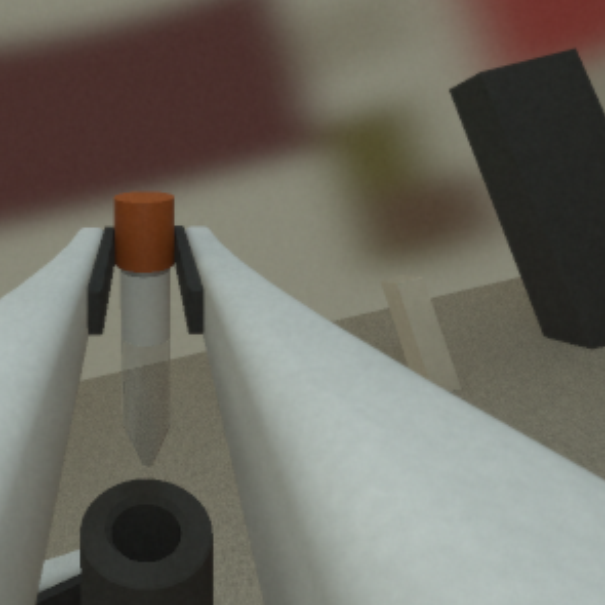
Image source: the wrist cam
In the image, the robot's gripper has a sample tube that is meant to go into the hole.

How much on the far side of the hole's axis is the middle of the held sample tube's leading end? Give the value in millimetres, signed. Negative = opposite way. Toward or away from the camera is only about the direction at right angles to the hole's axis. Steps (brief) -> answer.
Tip at [147, 462], hole at [146, 525]
Gap along the axis ≈ 4.9 mm
Pushed straight in, it lands at [147, 484]
Its miss has a component of 41.1 px away from the camera
Scale that way ≈ 3.83 px/mm
Offset = 41.1 / 3.83 = 10.7 mm
Answer: 10.7
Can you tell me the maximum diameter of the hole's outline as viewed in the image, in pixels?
70 px
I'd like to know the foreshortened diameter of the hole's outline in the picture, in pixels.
57 px
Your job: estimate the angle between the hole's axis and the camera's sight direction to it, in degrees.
49°
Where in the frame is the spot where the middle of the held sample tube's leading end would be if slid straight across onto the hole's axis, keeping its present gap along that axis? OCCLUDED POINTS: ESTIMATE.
[145, 501]
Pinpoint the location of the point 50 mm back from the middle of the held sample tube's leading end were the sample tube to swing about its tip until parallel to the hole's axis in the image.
[144, 232]
